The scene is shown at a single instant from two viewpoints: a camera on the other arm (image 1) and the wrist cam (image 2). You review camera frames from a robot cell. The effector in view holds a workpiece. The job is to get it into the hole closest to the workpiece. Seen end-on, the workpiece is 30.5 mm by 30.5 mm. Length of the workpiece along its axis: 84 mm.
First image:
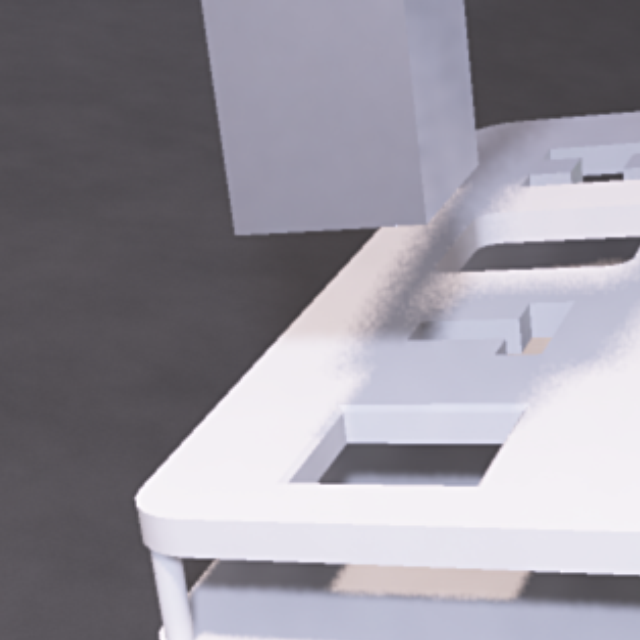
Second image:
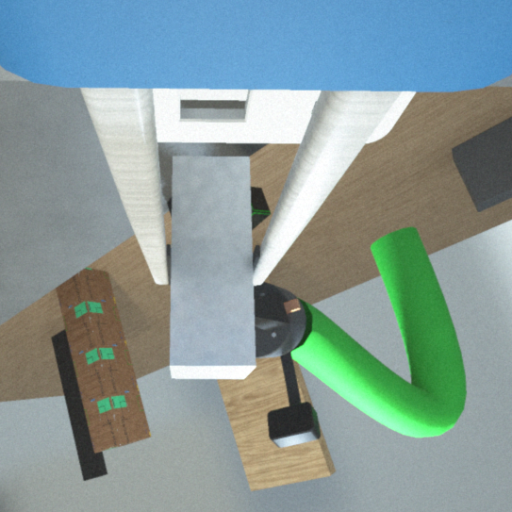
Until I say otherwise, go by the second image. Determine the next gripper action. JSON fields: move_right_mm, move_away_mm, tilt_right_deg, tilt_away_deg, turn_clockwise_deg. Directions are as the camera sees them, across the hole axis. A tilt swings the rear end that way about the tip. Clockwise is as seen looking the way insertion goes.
{"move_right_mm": 3.0, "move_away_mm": 0.1, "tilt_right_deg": 0, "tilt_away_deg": 0, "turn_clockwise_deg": 0}
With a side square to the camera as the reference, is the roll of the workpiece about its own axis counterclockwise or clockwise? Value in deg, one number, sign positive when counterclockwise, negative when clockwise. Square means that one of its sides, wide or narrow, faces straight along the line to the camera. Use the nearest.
-4
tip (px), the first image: [358, 199]
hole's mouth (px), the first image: [404, 443]
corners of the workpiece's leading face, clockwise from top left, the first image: [235, 235], [297, 177], [478, 164], [426, 224]
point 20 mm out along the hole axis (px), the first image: [391, 331]
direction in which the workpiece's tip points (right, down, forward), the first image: [0.21, 0.89, 0.39]
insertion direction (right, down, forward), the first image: [0.21, 0.89, 0.39]
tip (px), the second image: [208, 179]
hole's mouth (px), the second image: [214, 95]
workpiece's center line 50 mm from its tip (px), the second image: [209, 289]
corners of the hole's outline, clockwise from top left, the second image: [179, 65], [255, 66], [244, 121], [180, 120]
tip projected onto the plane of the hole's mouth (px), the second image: [208, 95]
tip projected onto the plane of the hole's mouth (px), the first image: [386, 443]
